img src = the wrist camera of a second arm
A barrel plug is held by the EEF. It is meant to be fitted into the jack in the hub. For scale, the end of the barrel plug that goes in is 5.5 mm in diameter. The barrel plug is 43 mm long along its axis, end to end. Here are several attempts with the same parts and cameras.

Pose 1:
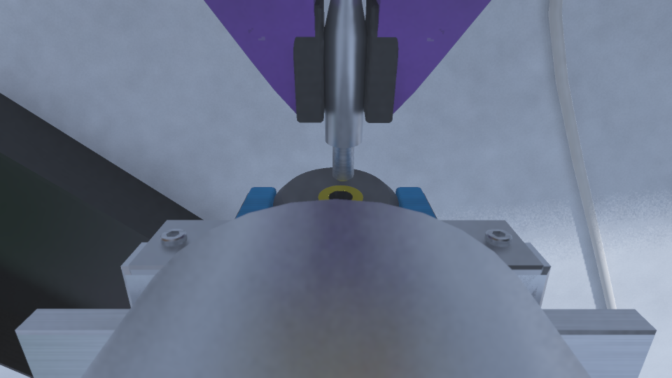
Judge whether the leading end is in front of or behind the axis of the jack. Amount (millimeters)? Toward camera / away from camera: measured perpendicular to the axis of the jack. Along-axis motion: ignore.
Behind, 4.0 mm
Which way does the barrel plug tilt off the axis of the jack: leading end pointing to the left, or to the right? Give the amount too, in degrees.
0°
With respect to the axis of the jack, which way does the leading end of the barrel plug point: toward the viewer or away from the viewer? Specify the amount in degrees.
Away, 3°
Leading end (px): [342, 177]
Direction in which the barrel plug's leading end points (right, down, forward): [0.00, 0.83, 0.56]

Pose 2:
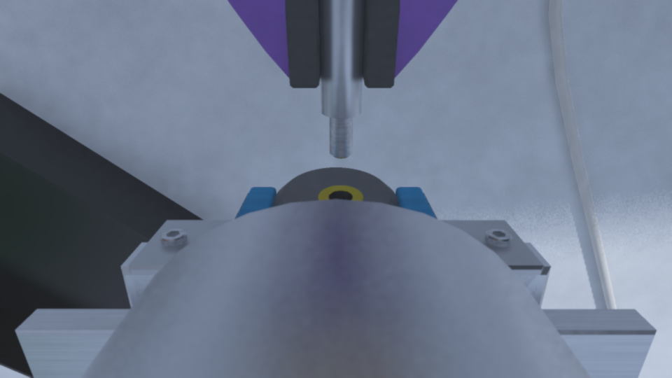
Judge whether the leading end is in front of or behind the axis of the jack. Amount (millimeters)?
0.0 mm
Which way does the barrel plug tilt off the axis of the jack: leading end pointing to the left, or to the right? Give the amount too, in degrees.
0°
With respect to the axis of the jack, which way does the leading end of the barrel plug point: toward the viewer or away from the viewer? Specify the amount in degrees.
0°
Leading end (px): [340, 155]
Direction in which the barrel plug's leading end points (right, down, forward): [0.00, 0.85, 0.52]

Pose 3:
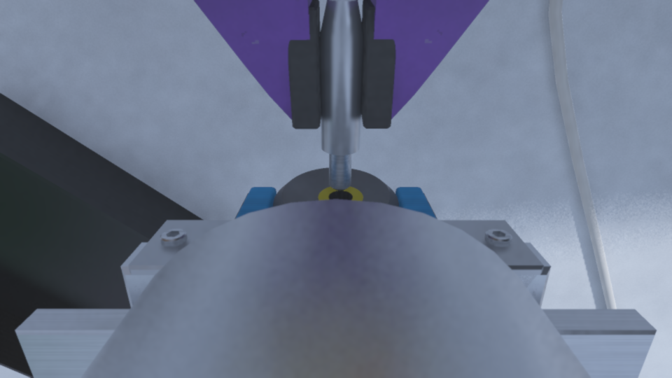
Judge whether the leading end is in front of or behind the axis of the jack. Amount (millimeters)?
Behind, 0.1 mm
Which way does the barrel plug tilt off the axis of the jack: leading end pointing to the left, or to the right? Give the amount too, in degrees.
0°
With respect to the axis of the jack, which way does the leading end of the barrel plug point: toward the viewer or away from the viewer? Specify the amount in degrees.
0°
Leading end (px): [339, 186]
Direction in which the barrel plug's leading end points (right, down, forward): [-0.01, 0.85, 0.52]

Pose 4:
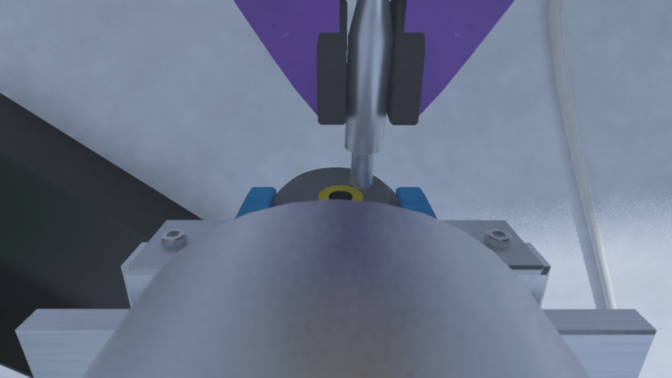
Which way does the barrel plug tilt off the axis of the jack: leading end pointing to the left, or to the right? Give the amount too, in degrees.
Left, 1°
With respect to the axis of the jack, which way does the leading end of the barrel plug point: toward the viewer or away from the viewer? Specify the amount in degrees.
Away, 1°
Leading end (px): [360, 185]
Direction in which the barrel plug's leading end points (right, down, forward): [-0.02, 0.84, 0.54]
